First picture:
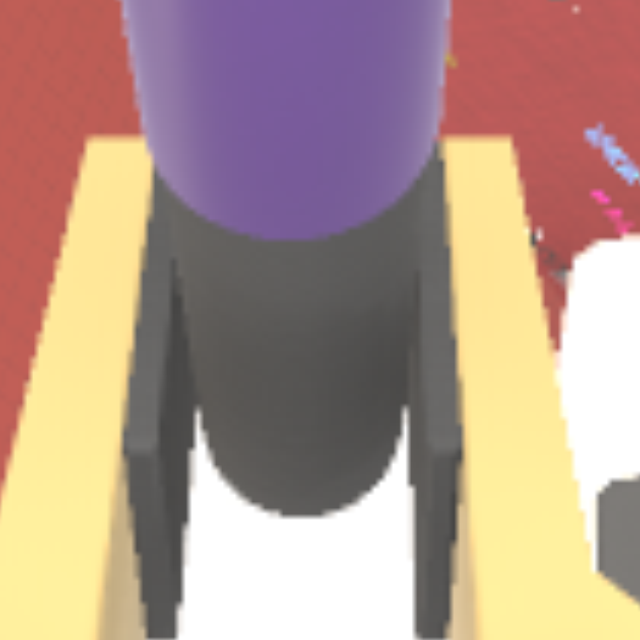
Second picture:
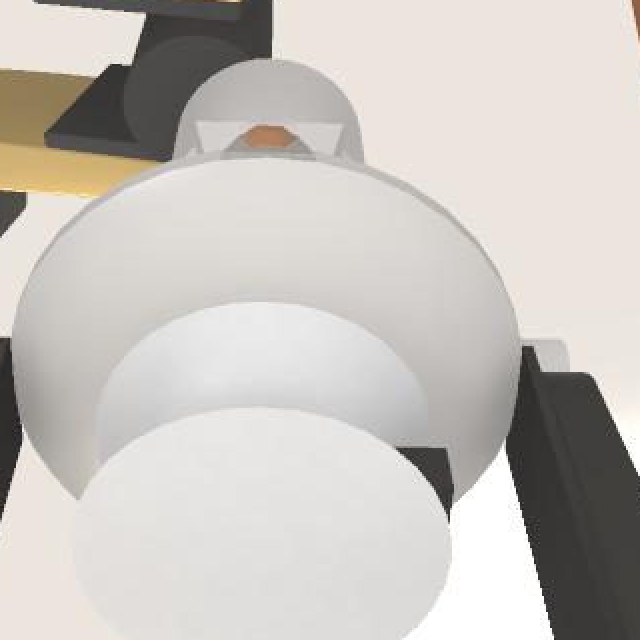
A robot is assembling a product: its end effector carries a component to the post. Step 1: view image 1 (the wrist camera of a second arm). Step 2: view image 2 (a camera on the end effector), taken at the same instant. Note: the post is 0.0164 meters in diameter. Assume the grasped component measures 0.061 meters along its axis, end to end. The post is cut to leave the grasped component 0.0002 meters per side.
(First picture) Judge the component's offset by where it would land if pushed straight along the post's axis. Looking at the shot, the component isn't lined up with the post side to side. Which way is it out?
Left
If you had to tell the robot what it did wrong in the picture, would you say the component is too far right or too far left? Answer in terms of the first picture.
I'd say it's too far left.
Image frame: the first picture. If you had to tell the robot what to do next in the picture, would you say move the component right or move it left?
I'd say move it right.
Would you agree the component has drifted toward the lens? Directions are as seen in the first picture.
No
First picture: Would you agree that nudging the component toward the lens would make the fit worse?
No
